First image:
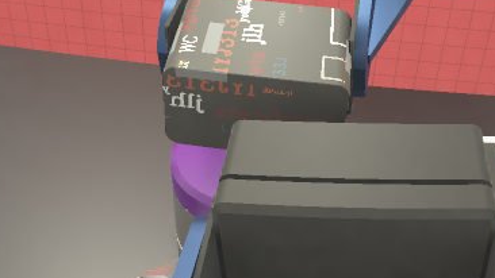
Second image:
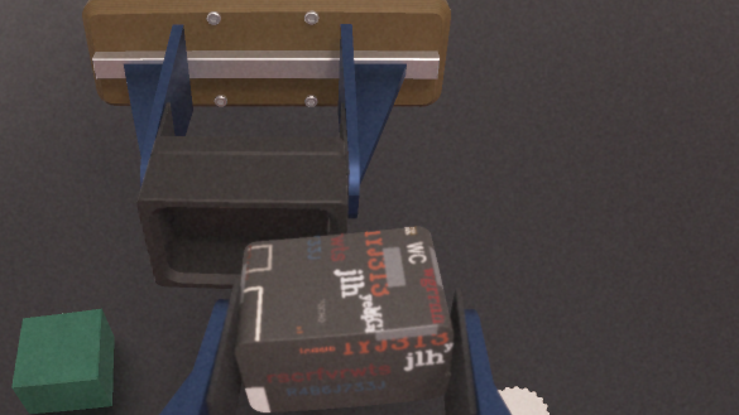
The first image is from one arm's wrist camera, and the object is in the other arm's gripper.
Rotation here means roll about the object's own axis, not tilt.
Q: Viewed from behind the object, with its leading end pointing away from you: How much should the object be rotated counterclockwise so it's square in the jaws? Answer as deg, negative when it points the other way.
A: -6
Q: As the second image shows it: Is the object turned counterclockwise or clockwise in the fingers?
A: counterclockwise
